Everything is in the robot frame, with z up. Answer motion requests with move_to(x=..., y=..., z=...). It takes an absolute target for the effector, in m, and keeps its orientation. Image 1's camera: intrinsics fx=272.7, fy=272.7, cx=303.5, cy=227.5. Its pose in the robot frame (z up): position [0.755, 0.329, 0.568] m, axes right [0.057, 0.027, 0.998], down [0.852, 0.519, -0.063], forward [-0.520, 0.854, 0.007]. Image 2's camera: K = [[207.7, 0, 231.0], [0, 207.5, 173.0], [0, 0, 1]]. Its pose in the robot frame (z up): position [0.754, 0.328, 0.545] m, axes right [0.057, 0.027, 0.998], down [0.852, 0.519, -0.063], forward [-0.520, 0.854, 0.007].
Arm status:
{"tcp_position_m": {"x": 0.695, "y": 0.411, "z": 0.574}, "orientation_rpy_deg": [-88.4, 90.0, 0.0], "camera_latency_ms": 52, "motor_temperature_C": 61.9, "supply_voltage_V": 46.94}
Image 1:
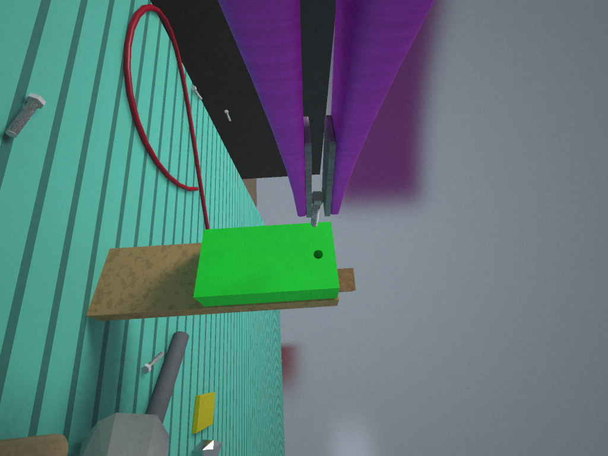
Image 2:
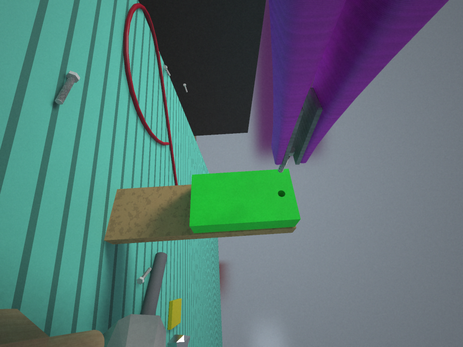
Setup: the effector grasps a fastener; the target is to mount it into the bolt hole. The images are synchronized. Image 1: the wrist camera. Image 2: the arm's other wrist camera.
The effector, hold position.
move_to(x=0.695, y=0.411, z=0.574)
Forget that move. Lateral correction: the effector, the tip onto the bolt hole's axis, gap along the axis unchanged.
move_to(x=0.703, y=0.411, z=0.575)
